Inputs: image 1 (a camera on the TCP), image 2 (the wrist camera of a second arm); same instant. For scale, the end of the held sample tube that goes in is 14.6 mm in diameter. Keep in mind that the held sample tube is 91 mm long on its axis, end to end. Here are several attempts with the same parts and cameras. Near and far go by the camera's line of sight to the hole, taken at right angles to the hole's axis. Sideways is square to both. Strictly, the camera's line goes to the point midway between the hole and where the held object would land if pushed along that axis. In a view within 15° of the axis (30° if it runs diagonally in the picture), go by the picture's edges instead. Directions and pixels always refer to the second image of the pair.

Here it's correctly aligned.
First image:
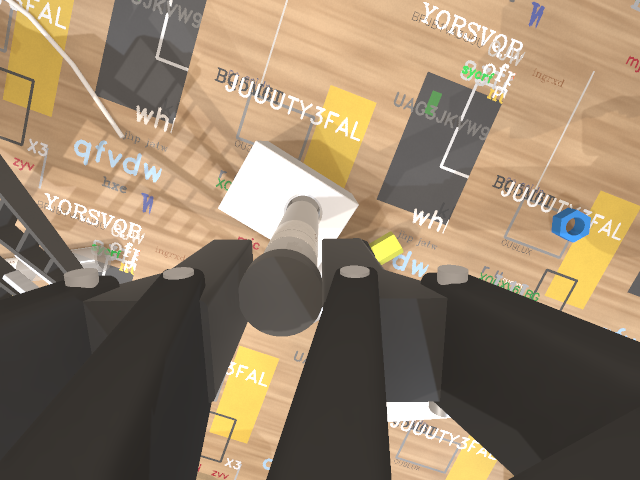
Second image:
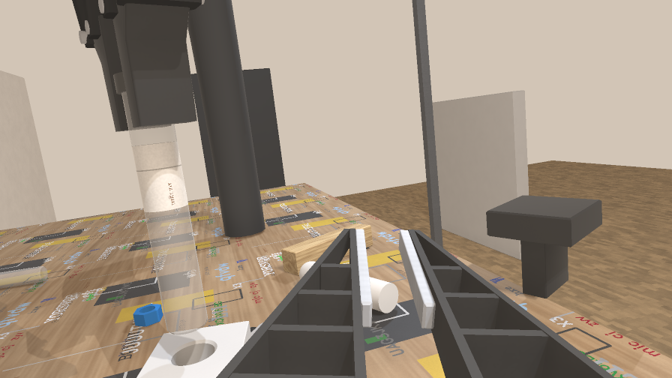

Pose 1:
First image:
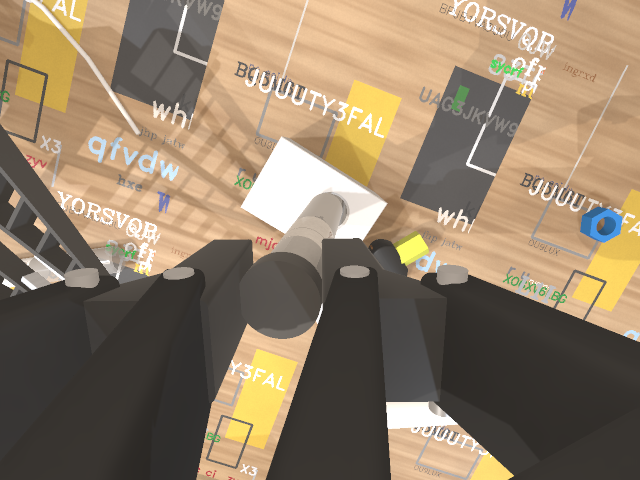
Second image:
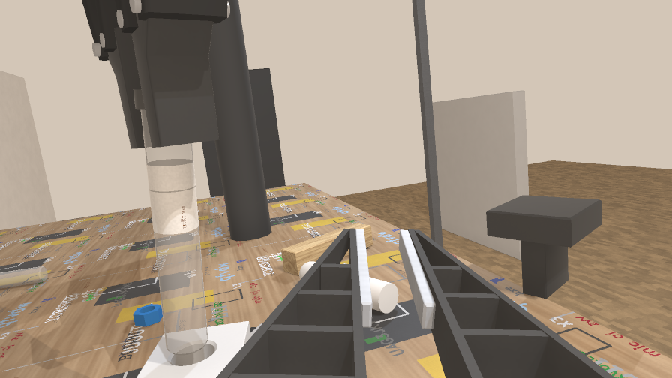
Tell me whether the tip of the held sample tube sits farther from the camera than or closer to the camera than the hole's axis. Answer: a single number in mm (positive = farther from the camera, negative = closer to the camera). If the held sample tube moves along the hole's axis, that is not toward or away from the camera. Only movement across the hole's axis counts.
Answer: -2.0

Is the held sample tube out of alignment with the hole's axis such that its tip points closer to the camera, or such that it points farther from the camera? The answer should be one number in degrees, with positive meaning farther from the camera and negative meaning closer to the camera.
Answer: +6
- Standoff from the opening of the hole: 4.6 mm

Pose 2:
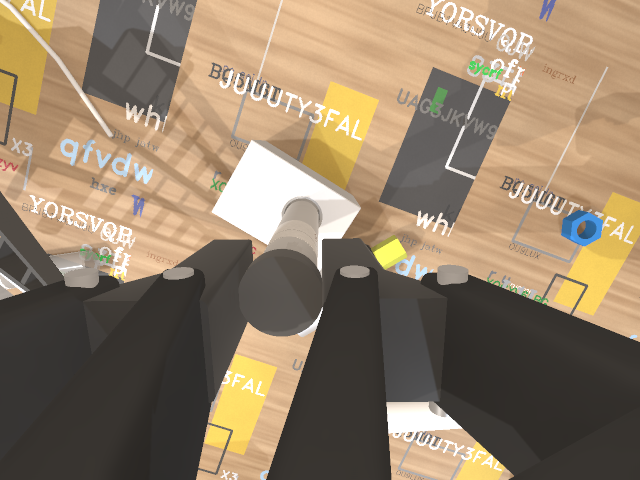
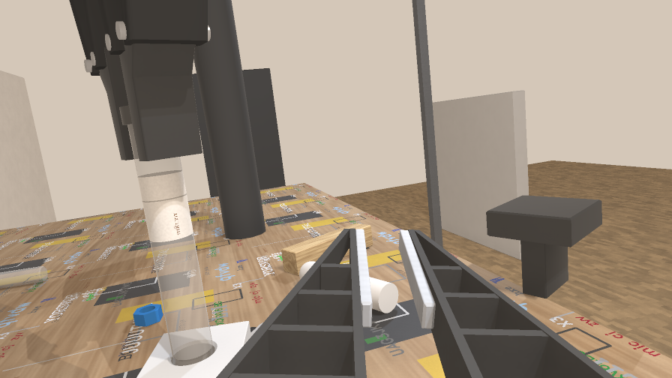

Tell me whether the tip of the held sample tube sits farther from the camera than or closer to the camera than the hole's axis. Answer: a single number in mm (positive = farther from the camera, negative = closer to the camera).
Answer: 0.0

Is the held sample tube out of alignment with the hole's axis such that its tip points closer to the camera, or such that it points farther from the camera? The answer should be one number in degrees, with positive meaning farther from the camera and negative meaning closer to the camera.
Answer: 0
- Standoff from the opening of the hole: 0.2 mm

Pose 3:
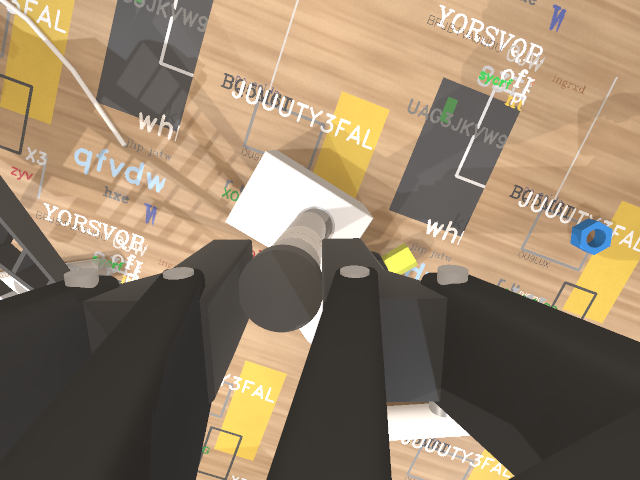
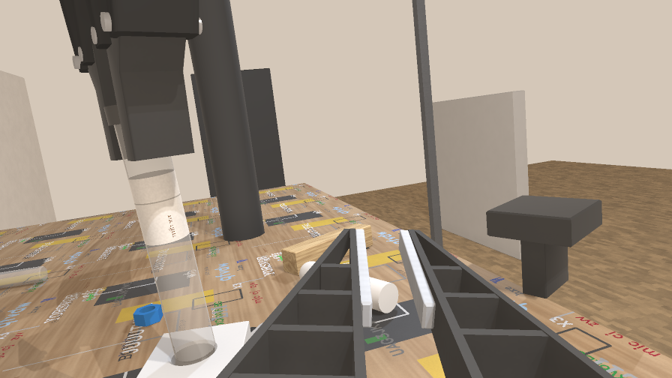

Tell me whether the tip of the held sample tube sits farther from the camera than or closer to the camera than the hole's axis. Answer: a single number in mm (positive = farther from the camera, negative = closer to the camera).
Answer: -2.2

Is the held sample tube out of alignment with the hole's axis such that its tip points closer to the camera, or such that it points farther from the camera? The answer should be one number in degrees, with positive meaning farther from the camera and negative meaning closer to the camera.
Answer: +3
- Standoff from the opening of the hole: 1.0 mm

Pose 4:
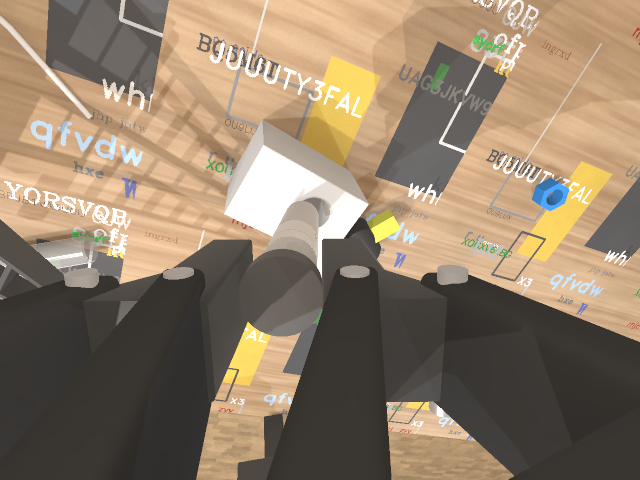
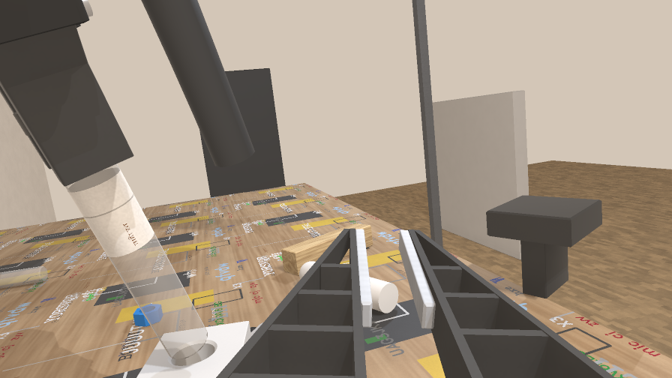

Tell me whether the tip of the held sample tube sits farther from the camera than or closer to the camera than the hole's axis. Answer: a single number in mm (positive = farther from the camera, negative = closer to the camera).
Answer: -6.1

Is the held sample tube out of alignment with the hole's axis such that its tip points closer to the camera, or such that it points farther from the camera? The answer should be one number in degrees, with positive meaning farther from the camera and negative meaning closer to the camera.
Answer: +12
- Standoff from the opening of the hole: 6.4 mm
